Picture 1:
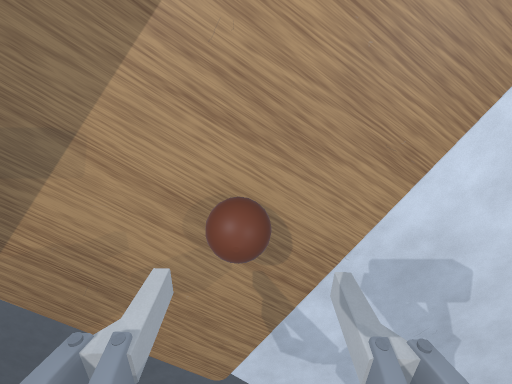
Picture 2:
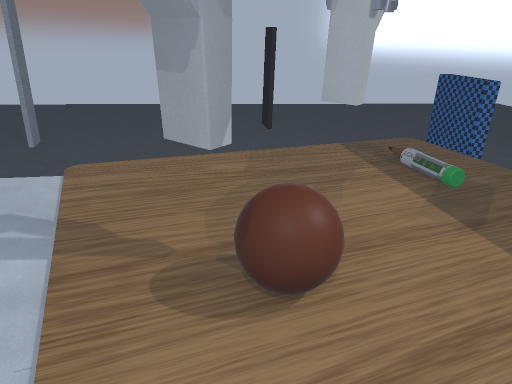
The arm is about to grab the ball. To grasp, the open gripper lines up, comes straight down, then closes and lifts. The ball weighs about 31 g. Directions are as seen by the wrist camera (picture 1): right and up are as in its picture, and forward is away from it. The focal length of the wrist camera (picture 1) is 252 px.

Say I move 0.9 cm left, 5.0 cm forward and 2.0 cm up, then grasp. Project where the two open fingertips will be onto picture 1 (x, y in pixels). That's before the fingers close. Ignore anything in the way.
(182, 228) and (297, 231)

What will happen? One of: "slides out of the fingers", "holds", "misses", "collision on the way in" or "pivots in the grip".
holds

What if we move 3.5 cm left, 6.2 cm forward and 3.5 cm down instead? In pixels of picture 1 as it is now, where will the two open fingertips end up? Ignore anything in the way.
(152, 298) and (260, 300)

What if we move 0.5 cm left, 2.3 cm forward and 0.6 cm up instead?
(175, 258) and (311, 261)
